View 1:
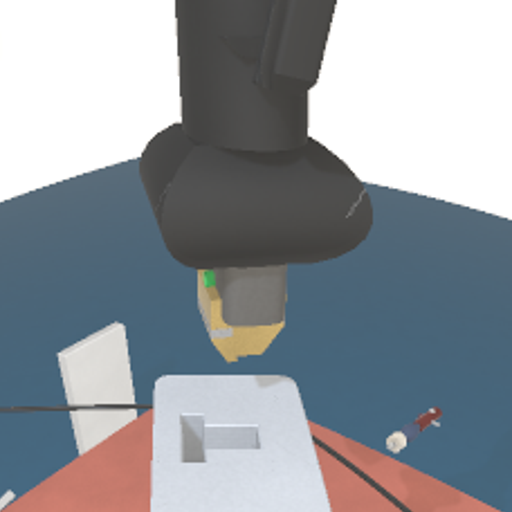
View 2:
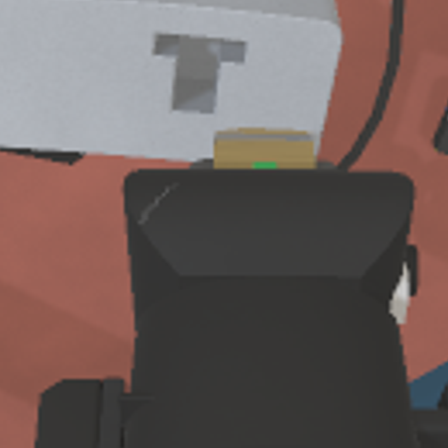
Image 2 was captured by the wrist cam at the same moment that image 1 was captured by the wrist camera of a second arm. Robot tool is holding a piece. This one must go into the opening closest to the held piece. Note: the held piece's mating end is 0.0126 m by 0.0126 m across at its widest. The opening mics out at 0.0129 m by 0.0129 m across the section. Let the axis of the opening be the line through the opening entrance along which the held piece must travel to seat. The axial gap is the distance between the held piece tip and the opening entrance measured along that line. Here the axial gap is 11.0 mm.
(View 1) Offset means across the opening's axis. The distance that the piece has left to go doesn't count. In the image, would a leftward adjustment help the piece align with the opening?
Yes

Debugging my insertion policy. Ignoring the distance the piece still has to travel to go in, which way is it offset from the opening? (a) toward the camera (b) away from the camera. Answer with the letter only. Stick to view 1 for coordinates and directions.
b

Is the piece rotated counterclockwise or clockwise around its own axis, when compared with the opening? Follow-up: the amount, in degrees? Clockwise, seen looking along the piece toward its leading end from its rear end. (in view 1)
7.1° counterclockwise

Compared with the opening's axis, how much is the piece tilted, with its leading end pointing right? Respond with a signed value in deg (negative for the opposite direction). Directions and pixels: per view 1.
2.2

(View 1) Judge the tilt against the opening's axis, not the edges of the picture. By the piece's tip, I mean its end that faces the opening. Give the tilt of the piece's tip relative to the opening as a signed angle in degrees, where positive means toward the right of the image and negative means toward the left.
+2.2°

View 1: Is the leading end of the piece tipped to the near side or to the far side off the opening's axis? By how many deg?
1.3° to the far side
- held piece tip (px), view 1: (242, 351)
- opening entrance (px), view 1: (221, 436)
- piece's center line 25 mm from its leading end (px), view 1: (243, 211)
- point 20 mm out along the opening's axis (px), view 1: (226, 330)
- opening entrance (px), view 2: (197, 76)
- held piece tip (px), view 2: (261, 147)
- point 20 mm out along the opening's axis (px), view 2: (194, 155)
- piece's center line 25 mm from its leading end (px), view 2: (265, 259)
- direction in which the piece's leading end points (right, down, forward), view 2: [0.04, -0.72, 0.69]
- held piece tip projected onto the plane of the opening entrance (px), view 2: (258, 105)
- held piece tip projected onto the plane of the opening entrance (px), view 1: (238, 404)
